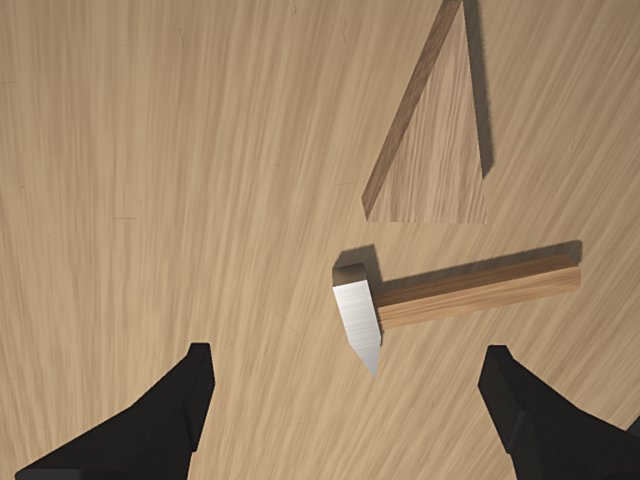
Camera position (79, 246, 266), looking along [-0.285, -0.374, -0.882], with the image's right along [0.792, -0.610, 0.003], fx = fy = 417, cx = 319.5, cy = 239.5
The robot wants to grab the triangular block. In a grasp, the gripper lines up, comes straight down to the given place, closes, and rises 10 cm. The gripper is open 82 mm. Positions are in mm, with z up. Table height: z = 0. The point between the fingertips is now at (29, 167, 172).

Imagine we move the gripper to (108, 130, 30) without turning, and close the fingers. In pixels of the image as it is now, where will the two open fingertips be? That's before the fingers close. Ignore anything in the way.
(410, 159) and (550, 161)

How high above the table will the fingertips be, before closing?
30 mm

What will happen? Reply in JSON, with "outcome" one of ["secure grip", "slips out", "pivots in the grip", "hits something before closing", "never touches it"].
{"outcome": "hits something before closing"}

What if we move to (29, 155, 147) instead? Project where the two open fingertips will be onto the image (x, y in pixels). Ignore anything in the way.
(250, 333) and (473, 335)

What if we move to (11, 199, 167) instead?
(97, 315) and (373, 317)
